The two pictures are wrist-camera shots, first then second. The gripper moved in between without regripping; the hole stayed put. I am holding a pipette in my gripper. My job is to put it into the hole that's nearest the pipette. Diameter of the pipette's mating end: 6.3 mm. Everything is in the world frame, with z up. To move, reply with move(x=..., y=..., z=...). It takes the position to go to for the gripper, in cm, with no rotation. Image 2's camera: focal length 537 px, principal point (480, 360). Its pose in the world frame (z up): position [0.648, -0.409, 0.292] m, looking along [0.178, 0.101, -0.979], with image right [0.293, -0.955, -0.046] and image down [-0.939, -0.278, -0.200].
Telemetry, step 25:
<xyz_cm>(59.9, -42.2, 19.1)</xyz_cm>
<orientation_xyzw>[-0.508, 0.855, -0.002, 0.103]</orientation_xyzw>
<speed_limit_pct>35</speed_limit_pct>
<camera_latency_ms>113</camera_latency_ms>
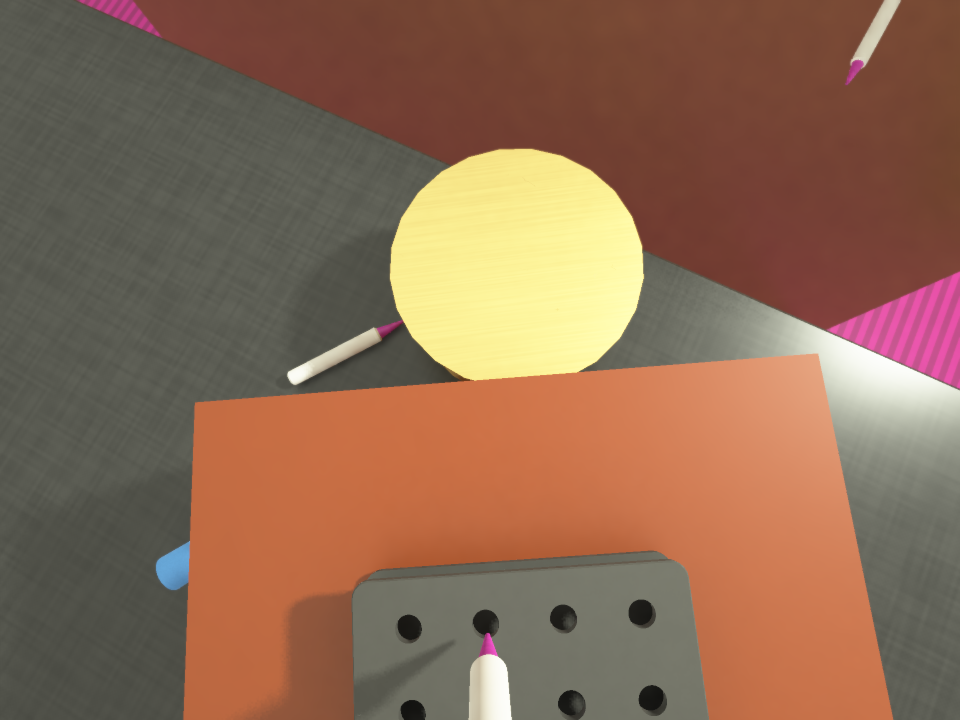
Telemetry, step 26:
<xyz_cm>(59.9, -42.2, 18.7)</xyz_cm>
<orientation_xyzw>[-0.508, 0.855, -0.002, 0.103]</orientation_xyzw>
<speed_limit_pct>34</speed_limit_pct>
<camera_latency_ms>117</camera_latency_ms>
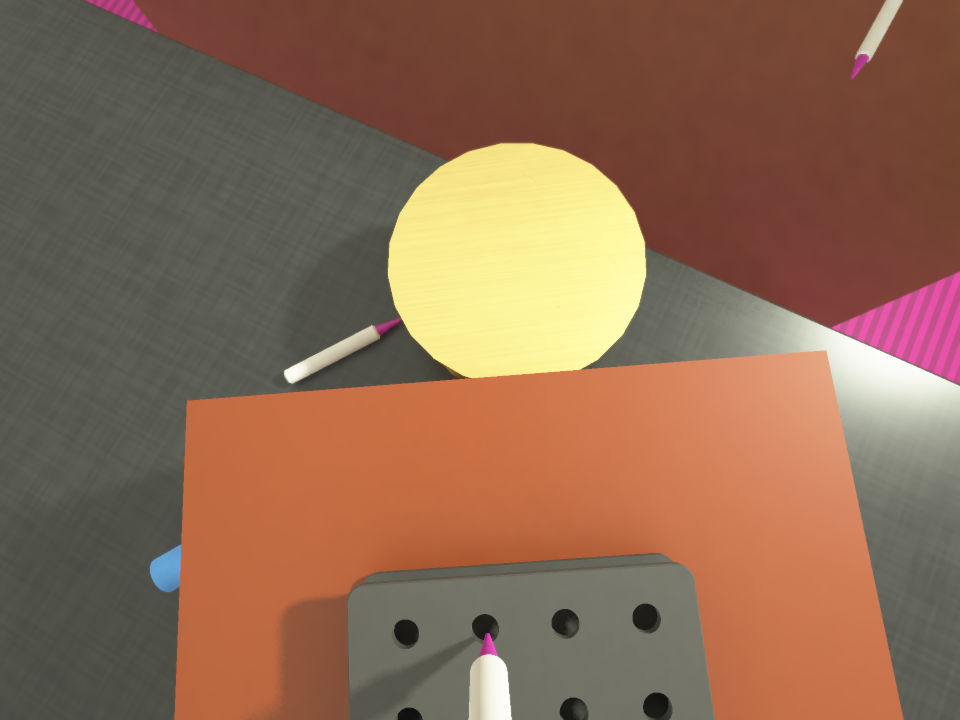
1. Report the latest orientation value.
[-0.508, 0.855, -0.002, 0.103]
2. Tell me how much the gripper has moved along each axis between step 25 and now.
(0.0, 0.0, -0.4)
